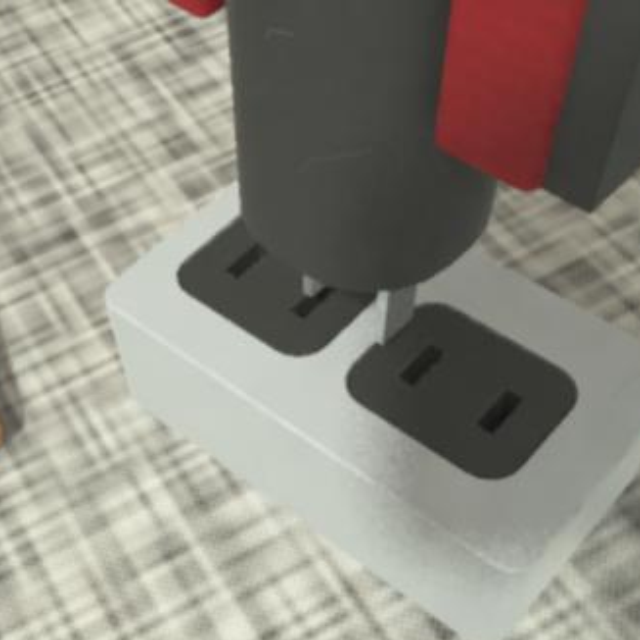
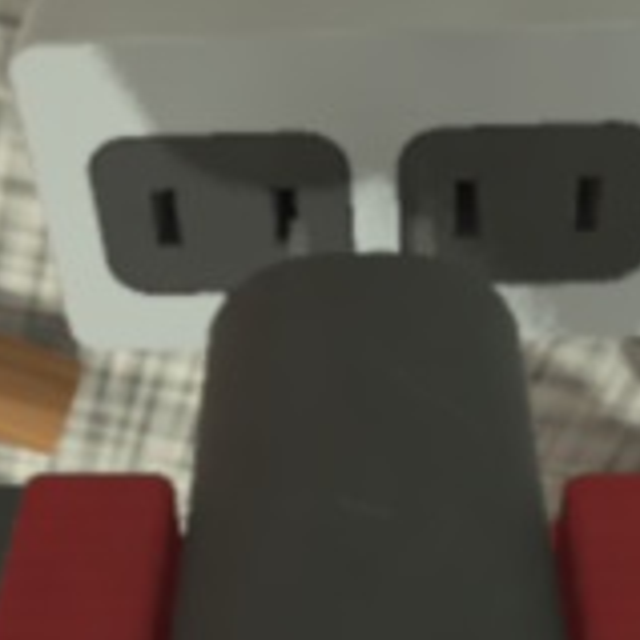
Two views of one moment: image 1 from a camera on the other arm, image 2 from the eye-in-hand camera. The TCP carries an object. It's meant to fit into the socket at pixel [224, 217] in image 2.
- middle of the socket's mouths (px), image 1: (280, 277)
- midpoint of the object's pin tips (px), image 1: (356, 306)
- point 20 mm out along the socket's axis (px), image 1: (274, 163)
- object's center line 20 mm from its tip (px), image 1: (365, 188)
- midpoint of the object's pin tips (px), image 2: (361, 240)
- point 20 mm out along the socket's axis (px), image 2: (206, 350)
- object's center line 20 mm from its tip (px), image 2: (363, 379)
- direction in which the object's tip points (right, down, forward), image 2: [-0.01, -0.61, 0.79]
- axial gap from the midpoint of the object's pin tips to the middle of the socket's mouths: 3.9 mm
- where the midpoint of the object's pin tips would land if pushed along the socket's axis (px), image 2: (361, 216)
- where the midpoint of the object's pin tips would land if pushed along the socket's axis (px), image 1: (355, 326)
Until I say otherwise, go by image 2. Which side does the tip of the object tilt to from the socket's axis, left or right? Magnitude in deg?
1° left
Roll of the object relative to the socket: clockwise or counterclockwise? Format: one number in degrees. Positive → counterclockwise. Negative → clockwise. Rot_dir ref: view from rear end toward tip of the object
-2
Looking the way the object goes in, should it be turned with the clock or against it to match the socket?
Against it
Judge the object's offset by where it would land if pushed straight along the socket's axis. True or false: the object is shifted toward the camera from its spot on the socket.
True
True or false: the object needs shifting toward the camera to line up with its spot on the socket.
False
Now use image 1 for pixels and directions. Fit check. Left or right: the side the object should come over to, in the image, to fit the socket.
Left
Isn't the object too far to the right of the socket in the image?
Yes
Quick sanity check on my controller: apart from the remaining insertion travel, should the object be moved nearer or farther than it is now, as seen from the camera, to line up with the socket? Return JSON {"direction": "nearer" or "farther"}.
{"direction": "farther"}
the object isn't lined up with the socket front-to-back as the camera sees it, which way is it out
forward, toward the camera
